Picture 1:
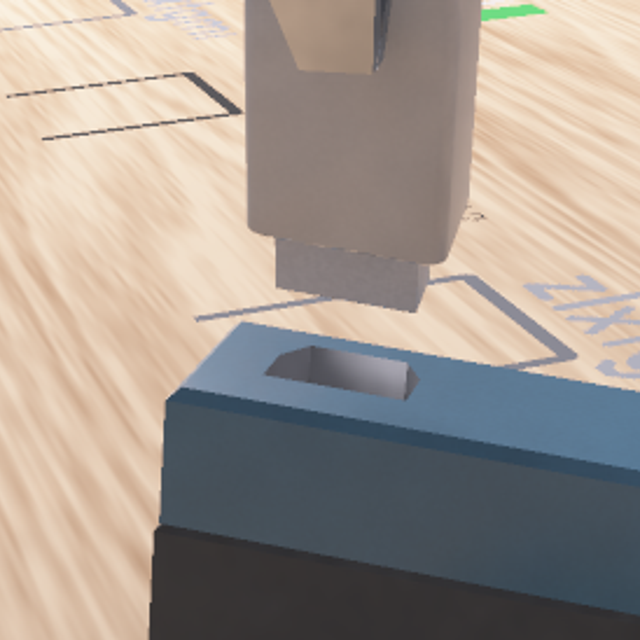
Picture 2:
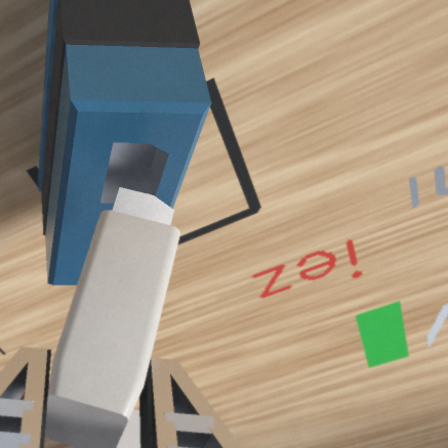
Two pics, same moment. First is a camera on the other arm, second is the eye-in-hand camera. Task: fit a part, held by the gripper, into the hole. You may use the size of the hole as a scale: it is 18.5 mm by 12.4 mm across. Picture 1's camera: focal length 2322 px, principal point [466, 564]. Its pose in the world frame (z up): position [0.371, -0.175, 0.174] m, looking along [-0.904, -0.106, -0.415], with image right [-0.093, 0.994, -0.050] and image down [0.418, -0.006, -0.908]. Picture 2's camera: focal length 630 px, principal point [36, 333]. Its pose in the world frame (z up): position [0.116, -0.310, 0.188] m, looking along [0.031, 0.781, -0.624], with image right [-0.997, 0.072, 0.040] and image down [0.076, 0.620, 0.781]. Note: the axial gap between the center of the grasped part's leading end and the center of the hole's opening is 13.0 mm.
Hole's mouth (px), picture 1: [346, 370]
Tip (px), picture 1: [357, 273]
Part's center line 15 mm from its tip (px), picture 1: [360, 174]
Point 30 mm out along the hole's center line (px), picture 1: [366, 140]
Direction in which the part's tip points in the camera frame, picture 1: [-0.06, 0.71, 0.71]
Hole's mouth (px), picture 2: [134, 175]
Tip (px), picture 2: [140, 221]
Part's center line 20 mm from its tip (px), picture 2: [119, 298]
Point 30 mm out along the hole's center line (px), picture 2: [150, 288]
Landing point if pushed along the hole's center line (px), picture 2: [134, 175]
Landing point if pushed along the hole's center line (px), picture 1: [348, 371]
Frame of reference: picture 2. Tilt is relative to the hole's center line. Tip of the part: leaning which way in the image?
Right
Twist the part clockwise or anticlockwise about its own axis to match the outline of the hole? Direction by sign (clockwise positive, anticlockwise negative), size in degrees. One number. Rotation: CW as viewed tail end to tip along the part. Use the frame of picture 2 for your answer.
1
